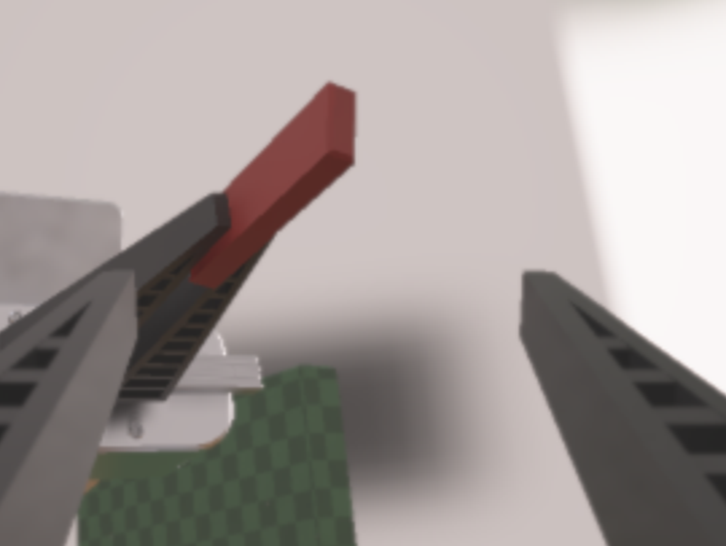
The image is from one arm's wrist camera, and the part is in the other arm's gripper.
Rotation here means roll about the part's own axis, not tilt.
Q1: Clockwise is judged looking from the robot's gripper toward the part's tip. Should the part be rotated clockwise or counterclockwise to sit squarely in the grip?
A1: clockwise
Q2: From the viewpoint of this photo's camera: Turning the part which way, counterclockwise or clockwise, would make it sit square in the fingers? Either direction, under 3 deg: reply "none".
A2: counterclockwise
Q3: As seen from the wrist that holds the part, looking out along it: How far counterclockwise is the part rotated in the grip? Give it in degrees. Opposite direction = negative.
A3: +12.9
